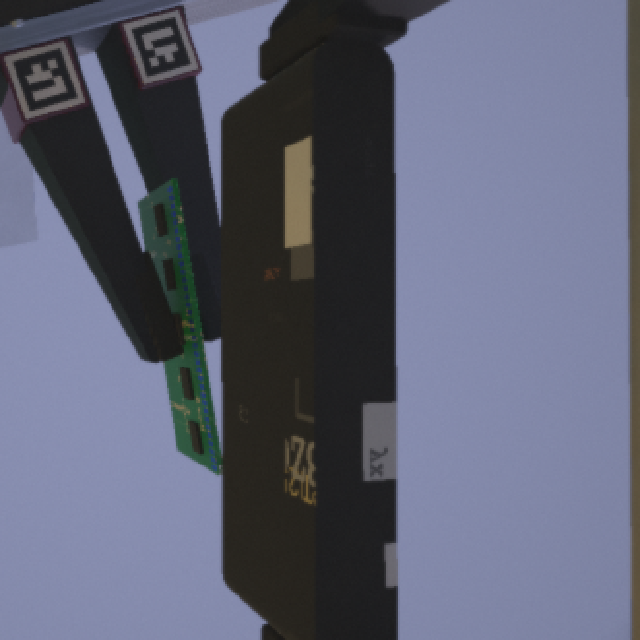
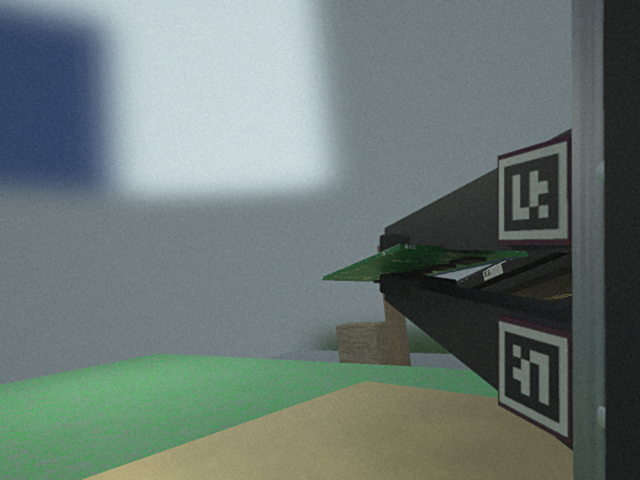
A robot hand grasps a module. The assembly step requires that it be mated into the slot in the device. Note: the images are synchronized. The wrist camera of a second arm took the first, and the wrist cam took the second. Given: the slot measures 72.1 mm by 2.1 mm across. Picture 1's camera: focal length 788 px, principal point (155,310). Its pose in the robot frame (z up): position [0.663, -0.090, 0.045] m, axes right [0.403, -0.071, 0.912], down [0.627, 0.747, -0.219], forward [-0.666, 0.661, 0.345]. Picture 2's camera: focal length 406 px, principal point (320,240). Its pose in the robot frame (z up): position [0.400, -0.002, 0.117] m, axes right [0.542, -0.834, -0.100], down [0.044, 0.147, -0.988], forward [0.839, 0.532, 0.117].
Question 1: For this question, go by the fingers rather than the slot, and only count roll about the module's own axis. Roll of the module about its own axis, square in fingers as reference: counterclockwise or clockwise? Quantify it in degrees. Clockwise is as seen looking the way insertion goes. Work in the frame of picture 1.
Counterclockwise, 11°
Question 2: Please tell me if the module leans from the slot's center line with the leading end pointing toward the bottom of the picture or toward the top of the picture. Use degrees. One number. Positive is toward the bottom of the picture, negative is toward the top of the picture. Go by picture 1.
0
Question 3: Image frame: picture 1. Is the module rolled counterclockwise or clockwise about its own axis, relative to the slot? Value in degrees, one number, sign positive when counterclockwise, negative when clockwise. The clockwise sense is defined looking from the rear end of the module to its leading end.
-9
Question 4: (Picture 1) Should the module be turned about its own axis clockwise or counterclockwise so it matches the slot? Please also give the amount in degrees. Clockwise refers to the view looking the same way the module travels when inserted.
Counterclockwise, 9°
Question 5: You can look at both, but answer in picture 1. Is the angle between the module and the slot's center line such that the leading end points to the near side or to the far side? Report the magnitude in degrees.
Near side, 3°
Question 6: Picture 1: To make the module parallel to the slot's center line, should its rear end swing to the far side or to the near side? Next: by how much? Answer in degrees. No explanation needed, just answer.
Near side, 3°
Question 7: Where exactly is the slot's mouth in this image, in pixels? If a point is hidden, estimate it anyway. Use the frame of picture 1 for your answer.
(248,330)
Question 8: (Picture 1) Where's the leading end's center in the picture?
(198,328)
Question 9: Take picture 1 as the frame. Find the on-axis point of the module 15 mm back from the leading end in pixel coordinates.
(181,327)
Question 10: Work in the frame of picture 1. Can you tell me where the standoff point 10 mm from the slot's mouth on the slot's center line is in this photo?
(229,329)
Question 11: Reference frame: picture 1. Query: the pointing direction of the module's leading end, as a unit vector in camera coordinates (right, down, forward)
[0.24, -0.01, -0.97]
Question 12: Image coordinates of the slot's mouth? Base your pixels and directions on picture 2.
(523,269)
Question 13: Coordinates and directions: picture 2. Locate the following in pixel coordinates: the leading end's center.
(452,270)
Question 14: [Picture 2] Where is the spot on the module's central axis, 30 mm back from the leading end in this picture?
(372,267)
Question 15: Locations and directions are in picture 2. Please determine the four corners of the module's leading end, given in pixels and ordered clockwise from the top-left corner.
(406,278), (523,251), (524,257), (406,282)
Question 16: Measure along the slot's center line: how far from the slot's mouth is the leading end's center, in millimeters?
30 mm
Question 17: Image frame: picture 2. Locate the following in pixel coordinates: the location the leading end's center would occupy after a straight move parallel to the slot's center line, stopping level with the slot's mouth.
(523,269)
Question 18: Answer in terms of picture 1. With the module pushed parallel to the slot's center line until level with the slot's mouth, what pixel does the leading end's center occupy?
(248,330)
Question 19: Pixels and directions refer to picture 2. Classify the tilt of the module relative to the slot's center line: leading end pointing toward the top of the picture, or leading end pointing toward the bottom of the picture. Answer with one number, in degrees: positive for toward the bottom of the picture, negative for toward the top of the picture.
3
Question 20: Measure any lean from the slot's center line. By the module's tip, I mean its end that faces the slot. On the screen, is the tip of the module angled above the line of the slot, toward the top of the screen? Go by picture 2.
No
